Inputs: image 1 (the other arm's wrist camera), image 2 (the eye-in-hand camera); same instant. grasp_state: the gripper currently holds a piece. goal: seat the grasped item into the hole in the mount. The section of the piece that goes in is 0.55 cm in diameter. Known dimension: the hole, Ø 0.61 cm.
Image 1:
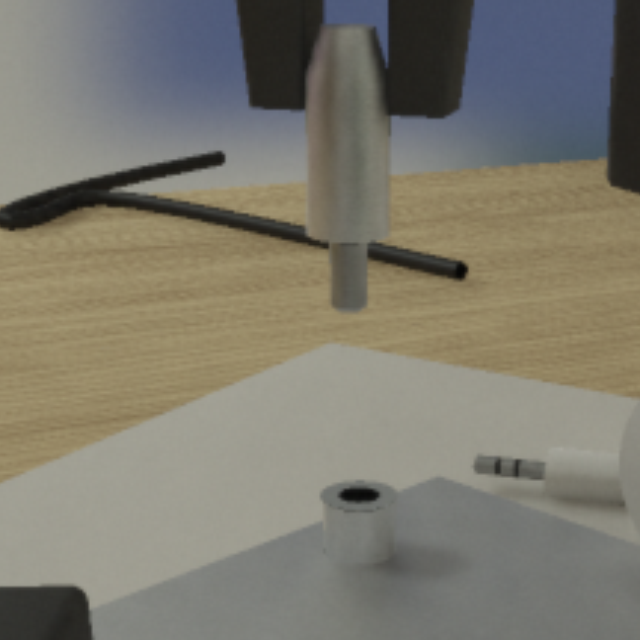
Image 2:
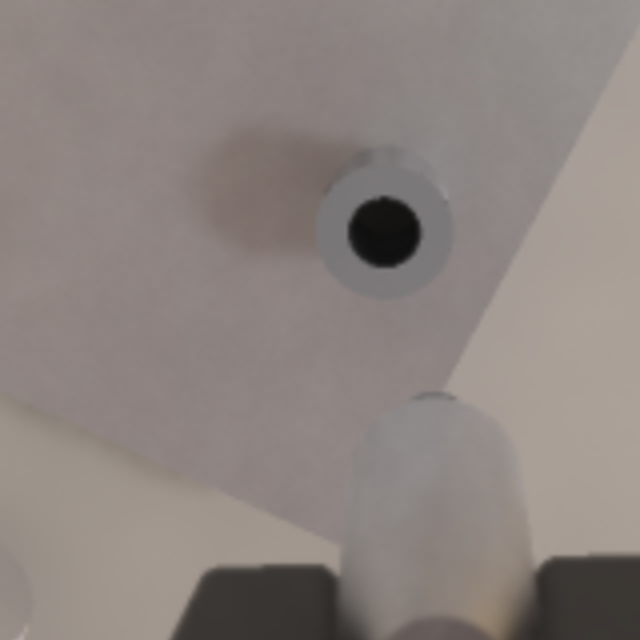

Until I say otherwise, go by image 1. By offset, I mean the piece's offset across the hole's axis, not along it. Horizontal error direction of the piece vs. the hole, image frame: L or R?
L

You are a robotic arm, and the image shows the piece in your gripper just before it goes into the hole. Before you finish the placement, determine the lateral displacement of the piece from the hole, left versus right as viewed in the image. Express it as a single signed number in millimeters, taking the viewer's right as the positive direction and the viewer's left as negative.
-1.4 mm

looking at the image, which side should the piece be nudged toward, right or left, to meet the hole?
right

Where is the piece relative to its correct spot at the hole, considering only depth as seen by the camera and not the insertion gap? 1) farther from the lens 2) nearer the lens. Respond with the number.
1

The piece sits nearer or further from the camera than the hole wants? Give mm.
Further, 8.1 mm.

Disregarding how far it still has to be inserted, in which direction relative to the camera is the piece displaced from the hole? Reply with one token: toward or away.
away
